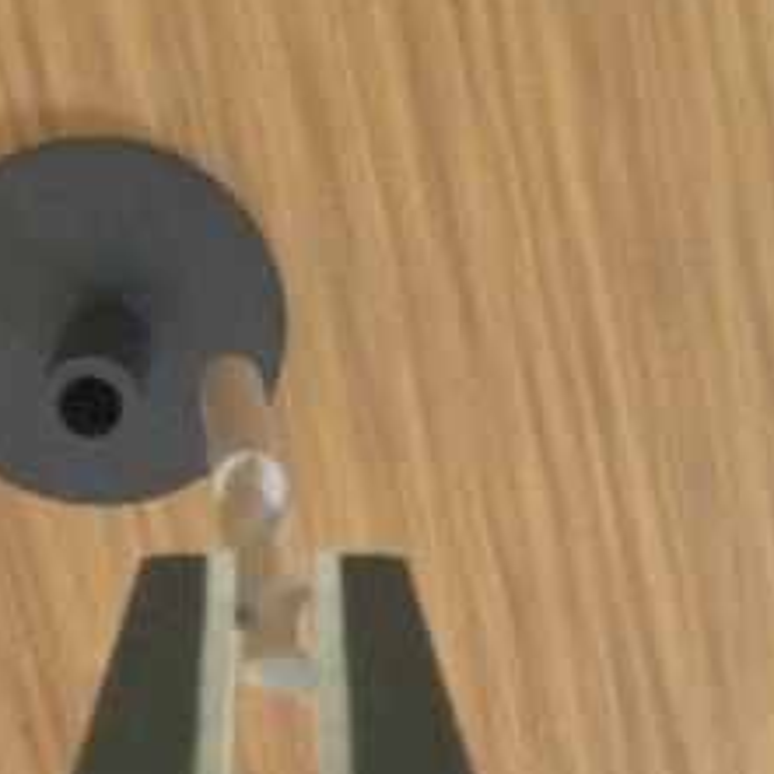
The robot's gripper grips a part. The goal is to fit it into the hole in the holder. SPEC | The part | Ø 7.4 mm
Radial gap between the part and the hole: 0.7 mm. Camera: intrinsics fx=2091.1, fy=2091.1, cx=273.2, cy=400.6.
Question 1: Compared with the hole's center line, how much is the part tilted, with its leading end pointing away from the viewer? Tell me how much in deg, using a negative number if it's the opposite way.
1

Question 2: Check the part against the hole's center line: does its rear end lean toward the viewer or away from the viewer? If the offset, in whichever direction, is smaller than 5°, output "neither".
neither

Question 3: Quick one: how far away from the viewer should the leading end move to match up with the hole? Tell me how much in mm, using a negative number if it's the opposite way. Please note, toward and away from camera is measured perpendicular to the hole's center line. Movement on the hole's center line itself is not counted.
15

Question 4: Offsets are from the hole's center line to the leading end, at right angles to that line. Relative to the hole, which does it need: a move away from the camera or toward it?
away
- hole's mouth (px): [89, 406]
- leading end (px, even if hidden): [229, 383]
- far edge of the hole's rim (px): [83, 437]
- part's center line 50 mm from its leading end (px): [258, 532]
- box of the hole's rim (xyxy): [56, 375, 122, 438]
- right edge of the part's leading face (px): [253, 388]
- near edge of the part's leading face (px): [234, 360]
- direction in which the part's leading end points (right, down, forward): [-0.08, -0.29, 0.95]
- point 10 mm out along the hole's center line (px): [82, 430]
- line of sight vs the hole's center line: 18°
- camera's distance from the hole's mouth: 27.8 cm
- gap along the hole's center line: 25 mm
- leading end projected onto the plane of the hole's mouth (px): [234, 327]
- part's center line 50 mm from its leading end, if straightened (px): [216, 534]
